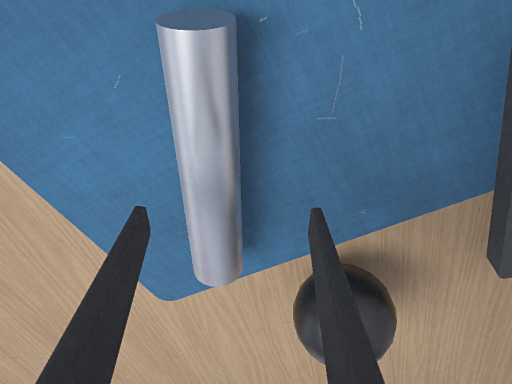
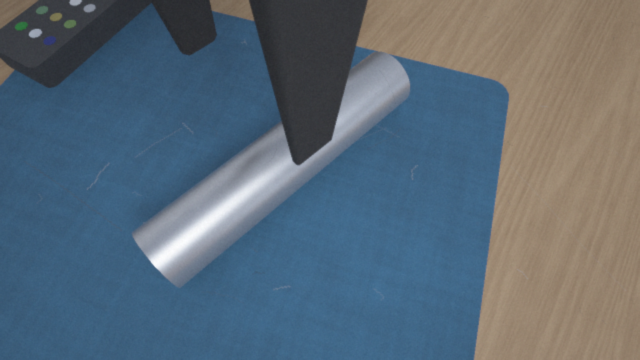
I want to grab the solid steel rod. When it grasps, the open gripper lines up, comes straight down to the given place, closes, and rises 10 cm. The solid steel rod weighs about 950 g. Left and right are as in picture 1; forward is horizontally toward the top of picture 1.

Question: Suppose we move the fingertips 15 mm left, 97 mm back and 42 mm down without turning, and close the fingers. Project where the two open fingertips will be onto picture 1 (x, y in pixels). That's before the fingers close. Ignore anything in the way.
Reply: [165, 281] and [268, 281]

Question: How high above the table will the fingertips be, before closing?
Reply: 15 mm

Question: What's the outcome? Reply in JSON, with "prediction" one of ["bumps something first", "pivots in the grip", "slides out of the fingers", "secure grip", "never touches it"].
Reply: {"prediction": "never touches it"}

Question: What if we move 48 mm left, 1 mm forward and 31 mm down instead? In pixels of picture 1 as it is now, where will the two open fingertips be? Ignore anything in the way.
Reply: [65, 174] and [206, 175]

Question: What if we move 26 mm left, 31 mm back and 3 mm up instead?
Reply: [105, 271] and [251, 272]

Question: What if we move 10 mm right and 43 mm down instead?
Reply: [185, 162] and [319, 164]

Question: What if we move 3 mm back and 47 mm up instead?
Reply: [119, 317] and [323, 318]

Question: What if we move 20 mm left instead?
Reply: [102, 218] and [263, 220]

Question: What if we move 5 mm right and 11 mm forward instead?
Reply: [156, 199] and [324, 201]

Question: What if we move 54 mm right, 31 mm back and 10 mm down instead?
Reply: [271, 249] and [408, 250]

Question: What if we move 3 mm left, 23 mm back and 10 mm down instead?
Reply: [154, 239] and [296, 240]
